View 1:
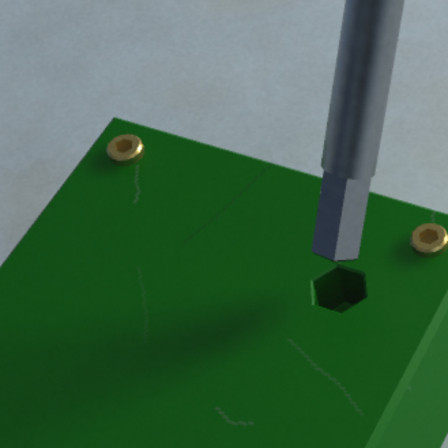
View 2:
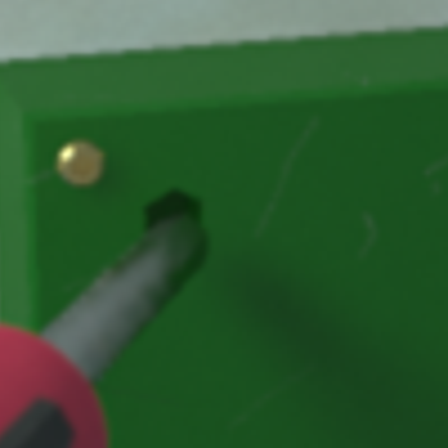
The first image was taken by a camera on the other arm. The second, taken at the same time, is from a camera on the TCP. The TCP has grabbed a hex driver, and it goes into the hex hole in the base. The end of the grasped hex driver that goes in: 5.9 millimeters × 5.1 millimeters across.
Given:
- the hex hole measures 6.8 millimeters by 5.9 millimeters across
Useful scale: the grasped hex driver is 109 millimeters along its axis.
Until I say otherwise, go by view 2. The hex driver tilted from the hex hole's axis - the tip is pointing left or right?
Right

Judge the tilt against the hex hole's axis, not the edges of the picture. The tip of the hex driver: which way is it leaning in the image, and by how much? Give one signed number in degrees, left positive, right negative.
-31.5°
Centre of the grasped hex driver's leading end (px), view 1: [334, 252]
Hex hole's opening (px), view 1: [338, 288]
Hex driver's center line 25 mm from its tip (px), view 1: [369, 32]
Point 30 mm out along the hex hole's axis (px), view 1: [295, 100]
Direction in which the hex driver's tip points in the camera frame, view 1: [-0.20, 0.86, 0.46]
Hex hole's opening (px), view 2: [175, 221]
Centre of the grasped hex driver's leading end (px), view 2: [183, 240]
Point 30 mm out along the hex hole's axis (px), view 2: [272, 334]
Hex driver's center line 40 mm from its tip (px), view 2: [43, 385]
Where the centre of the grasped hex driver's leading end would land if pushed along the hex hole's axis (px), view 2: [167, 222]
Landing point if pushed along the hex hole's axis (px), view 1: [341, 283]

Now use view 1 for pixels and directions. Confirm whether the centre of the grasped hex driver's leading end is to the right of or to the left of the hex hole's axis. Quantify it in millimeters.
Right, 0.4 mm

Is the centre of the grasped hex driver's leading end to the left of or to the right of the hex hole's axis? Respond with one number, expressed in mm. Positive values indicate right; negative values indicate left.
0.4
